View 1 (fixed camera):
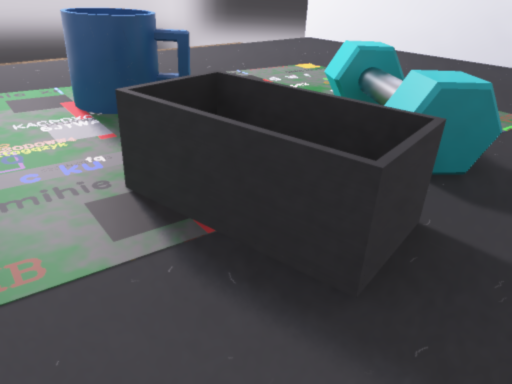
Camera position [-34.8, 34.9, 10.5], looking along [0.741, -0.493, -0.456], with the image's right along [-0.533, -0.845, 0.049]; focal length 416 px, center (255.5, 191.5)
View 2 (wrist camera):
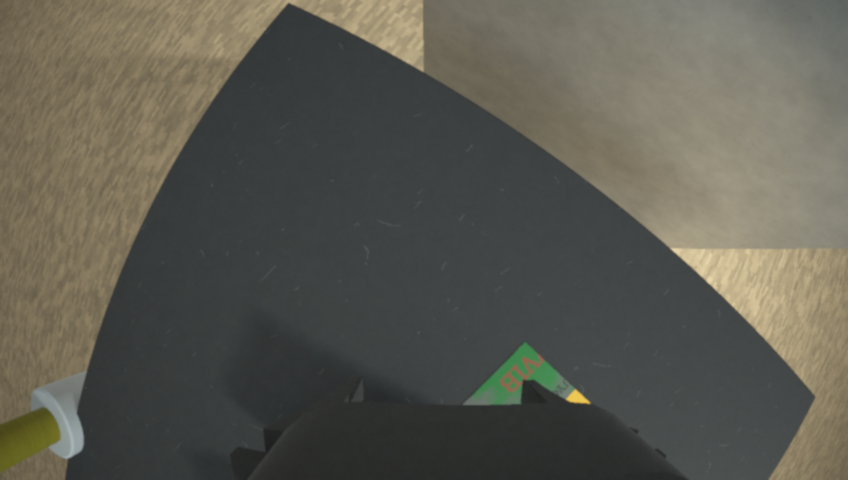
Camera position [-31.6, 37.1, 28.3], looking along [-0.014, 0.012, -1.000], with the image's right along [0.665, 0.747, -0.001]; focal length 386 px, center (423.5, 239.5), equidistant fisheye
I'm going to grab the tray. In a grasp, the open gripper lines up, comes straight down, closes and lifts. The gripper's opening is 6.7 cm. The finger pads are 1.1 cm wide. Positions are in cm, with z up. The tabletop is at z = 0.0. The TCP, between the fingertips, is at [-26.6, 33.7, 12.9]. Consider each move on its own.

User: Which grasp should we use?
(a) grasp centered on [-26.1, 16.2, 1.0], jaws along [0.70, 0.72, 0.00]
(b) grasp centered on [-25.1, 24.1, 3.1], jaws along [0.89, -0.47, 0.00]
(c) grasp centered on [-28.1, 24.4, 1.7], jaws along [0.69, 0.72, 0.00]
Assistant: (b)

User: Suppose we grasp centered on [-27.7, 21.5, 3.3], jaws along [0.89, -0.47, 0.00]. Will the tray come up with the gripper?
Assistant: No

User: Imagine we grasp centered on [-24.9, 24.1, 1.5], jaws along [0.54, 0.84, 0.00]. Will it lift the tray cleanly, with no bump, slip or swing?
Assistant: No

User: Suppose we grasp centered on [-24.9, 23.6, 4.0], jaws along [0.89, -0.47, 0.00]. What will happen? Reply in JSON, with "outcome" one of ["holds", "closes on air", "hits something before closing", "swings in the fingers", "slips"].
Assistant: {"outcome": "holds"}

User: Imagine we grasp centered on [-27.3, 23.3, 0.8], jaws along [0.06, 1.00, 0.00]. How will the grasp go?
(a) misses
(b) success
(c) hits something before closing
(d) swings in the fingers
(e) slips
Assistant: e

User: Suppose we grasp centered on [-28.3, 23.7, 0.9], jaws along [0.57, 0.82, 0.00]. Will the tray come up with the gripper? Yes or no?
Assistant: No

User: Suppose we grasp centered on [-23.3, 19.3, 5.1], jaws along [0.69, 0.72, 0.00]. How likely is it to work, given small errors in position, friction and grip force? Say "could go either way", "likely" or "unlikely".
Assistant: could go either way
